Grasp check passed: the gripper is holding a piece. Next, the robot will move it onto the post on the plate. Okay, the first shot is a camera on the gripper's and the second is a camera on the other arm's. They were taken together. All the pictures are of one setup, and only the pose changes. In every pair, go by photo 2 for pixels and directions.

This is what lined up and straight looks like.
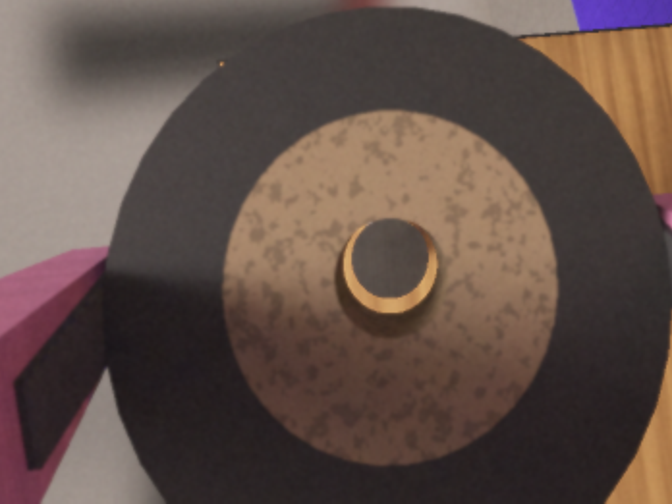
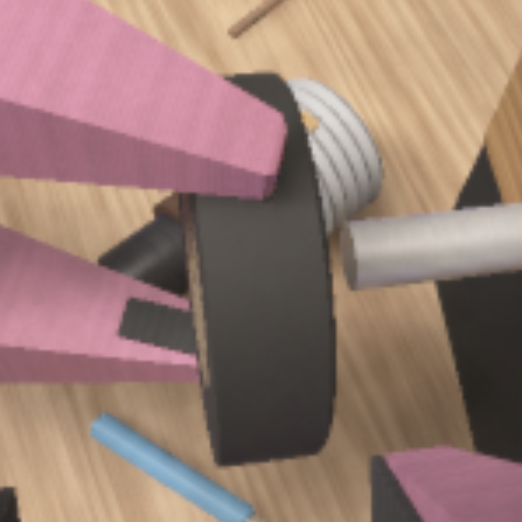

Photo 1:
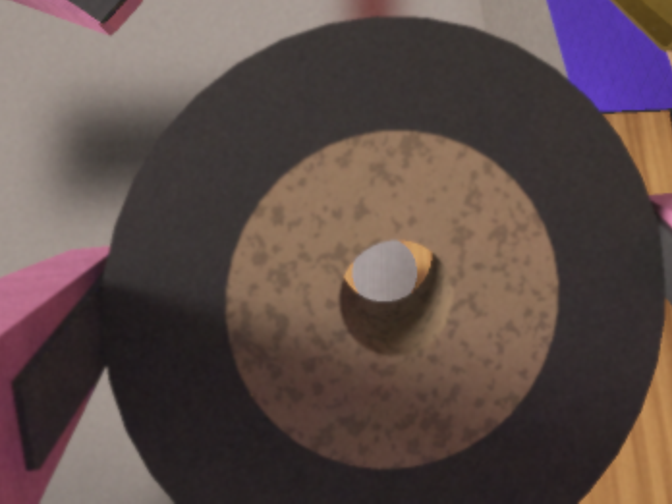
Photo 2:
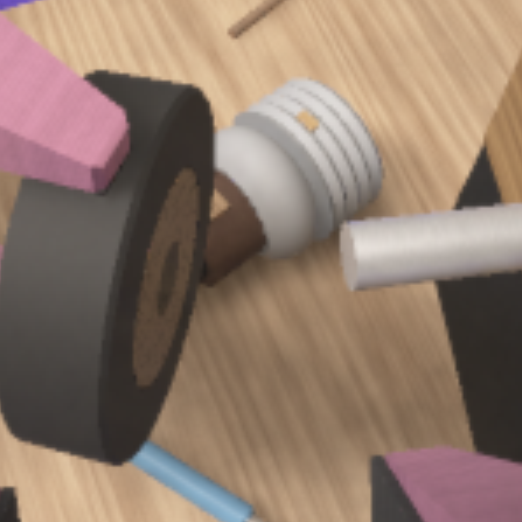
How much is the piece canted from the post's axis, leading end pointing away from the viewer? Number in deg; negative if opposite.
-13
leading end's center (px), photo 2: (168, 278)
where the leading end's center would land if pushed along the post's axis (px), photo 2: (348, 258)

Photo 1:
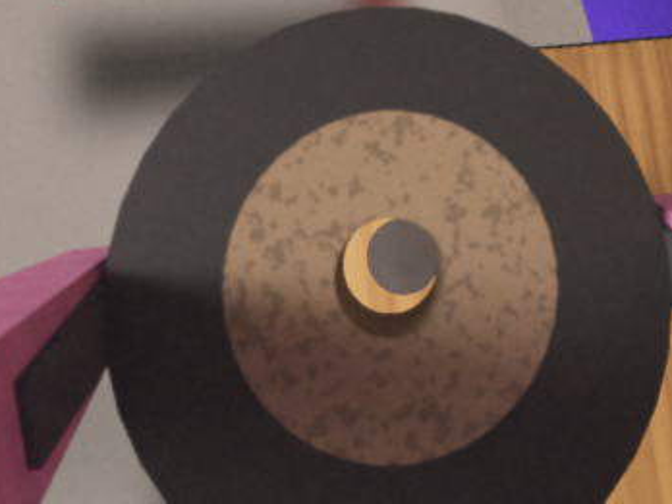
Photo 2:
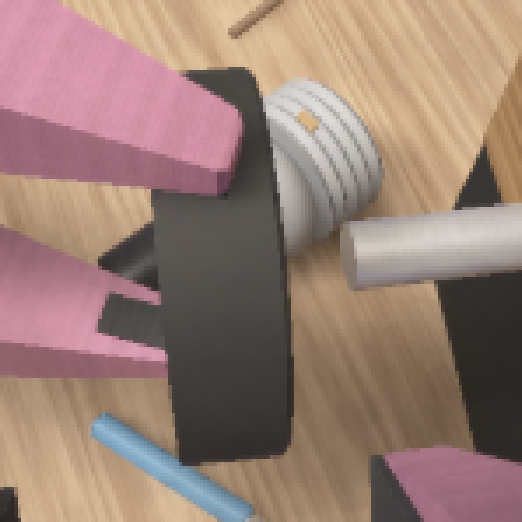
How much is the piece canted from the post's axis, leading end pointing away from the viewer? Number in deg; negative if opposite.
-2
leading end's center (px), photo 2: (265, 261)
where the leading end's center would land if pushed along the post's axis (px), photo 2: (349, 251)
